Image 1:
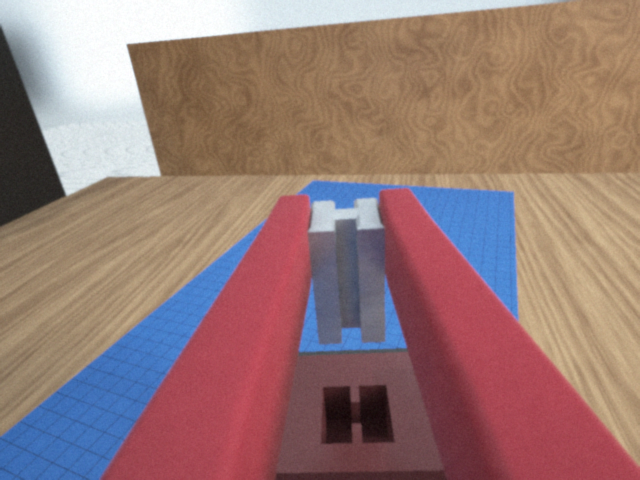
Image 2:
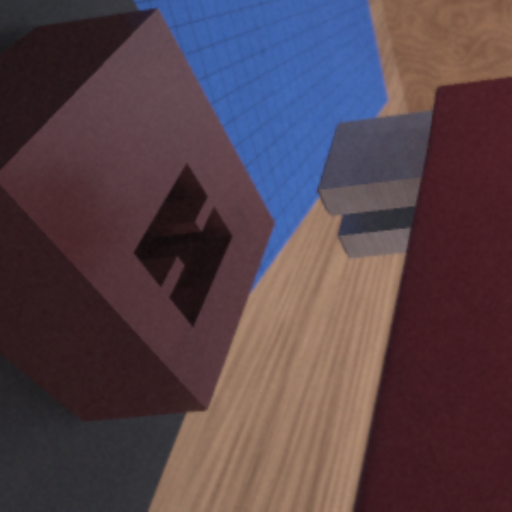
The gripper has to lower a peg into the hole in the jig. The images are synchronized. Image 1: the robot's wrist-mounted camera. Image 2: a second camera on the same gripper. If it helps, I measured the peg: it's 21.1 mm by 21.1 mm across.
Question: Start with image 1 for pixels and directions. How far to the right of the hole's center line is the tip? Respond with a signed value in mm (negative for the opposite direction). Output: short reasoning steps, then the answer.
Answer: Tip at (350, 324), hole at (355, 412)
Gap along the axis ≈ 30.6 mm
Pushed straight in, it lands at (354, 389)
Its miss has a component of 0.2 px to the left
Scale that way ≈ 2.75 px/mm
Offset = 0.2 / 2.75 = 0.1 mm
Answer: -0.1
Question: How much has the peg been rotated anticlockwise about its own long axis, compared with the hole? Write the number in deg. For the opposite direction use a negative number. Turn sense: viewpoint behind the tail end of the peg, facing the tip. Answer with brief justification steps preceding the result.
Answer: Across its tip, its midline runs from (323, 325) to (378, 323)
Matched to the hole, that would run from (323, 325) to (378, 323)
So it's rolled about 0°
Answer: 0
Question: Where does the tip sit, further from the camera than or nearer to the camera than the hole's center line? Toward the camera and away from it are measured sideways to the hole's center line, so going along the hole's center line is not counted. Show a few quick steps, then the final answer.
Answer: Image 1: tip at (350, 324), hole at (355, 412)
Image 2: tip at (340, 189), hole at (189, 243)
Let g be the gap along the axis, d the offset away from image 1's camera, and s the offset to the right in image 1
s ≈ -0.1 mm
In image 1 it looks 27.6 mm out along the axis: 0.64 g + 0.77 d = 27.6
In image 2 it looks -7.7 mm across the axis (down is positive): -0.73 d + 0.69 s = -7.7
Solving: g = 30.5 mm, d = 10.5 mm
Answer: Further
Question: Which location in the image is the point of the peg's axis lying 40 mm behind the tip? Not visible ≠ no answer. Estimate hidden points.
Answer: (345, 217)
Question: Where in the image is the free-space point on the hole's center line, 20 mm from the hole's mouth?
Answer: (353, 370)
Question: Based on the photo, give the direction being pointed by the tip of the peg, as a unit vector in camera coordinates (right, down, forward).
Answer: [0.08, 0.89, 0.45]
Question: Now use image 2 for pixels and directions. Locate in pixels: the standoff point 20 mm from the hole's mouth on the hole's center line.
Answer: (281, 232)
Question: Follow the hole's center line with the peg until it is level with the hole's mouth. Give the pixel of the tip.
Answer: (208, 206)
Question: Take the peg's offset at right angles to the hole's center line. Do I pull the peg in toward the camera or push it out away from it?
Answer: Pull it in toward the camera, 7.4 mm.
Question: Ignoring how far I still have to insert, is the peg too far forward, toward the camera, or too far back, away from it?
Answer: It's too far back.
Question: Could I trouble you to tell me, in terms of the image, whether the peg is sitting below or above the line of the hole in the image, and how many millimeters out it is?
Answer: Above, 7.4 mm
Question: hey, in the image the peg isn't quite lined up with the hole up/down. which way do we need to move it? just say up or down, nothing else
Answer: down
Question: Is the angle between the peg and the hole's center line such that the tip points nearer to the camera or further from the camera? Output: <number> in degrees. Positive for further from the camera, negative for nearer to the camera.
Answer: 0
